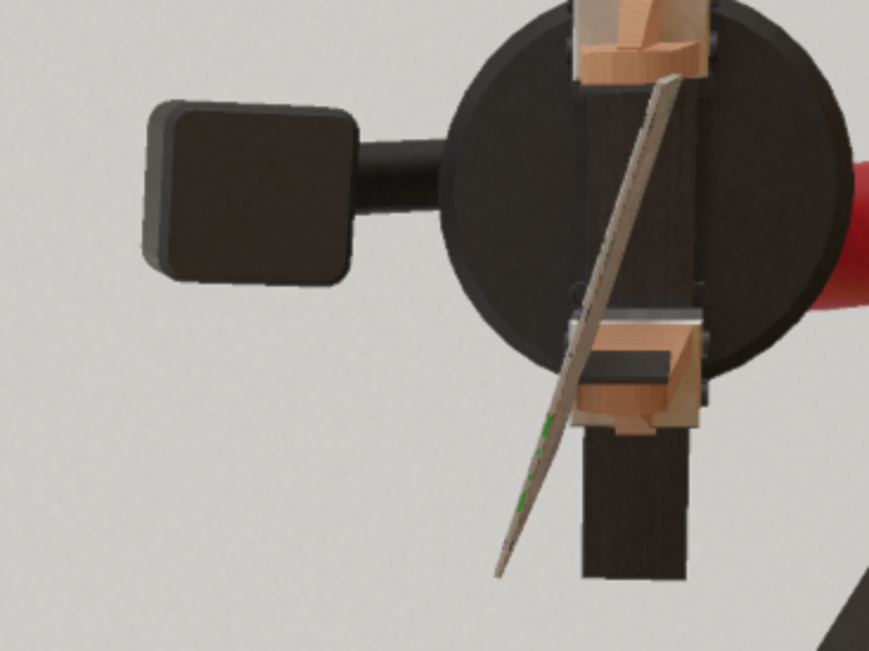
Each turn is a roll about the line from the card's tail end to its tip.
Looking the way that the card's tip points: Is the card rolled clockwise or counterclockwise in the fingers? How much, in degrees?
17.3 degrees counterclockwise
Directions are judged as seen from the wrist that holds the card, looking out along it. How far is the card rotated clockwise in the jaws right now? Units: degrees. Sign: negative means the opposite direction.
-17.3
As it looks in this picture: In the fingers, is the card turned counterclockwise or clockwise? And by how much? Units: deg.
17.3 degrees clockwise
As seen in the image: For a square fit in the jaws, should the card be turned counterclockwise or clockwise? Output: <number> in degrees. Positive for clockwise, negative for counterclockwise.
-17.3
